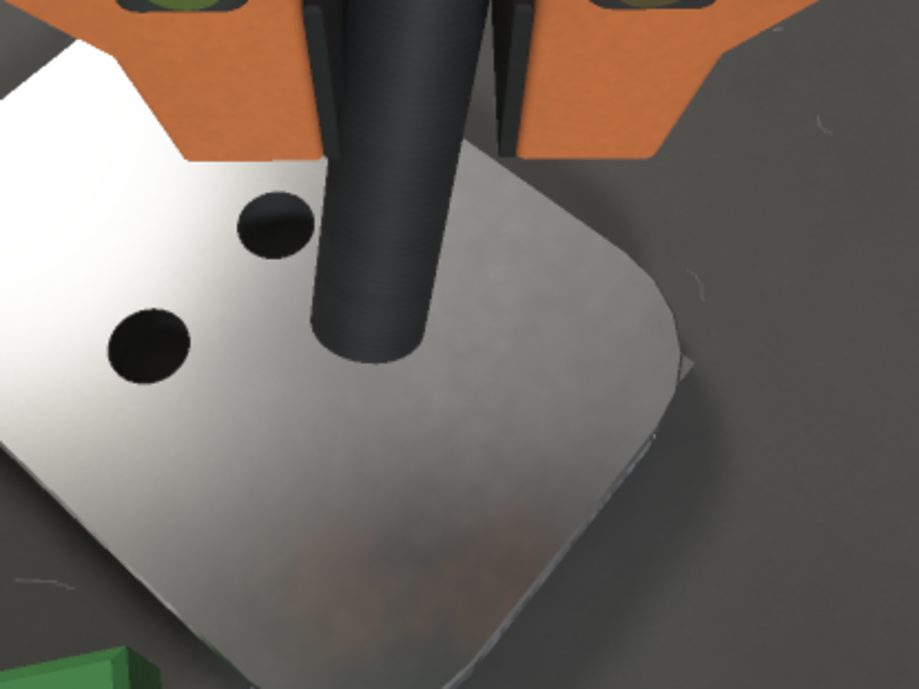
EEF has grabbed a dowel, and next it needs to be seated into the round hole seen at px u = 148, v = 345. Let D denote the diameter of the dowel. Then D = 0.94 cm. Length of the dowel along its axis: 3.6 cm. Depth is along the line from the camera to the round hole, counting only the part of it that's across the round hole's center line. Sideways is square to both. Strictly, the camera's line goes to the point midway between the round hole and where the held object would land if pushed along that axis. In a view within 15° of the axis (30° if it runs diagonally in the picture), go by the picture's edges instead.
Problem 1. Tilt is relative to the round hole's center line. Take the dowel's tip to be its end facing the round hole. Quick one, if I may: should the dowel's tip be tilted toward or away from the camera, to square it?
Away
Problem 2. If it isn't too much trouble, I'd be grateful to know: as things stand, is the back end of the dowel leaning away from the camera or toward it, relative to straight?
Away
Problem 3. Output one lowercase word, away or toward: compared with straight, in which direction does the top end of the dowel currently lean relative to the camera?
away
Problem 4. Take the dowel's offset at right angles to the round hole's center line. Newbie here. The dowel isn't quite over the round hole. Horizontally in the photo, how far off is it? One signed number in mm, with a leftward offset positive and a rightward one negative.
-20.4 mm
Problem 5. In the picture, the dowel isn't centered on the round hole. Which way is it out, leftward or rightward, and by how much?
Rightward, 20.4 mm
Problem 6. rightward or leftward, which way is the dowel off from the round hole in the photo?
rightward
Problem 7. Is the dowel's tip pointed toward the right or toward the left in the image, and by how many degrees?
Toward the left, 17°
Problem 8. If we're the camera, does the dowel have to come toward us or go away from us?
away from us
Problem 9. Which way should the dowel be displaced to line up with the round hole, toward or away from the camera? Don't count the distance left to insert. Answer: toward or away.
away
